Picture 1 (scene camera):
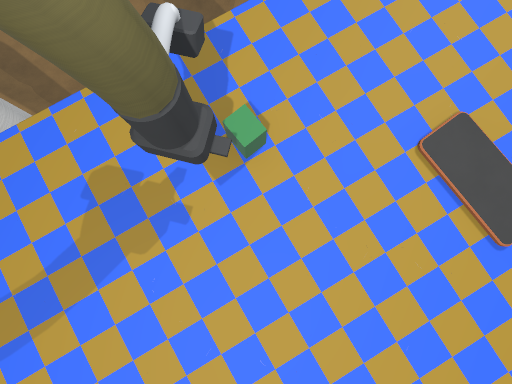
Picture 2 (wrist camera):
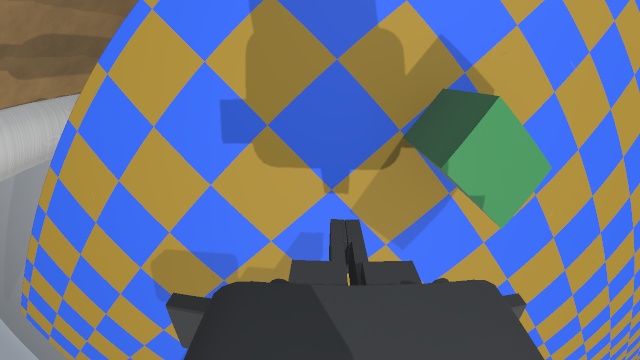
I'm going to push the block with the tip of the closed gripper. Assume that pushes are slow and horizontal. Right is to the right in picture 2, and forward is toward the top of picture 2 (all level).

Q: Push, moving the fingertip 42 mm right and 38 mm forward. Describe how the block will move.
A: It slides, and turns clockwise by about 35° (seen from above).
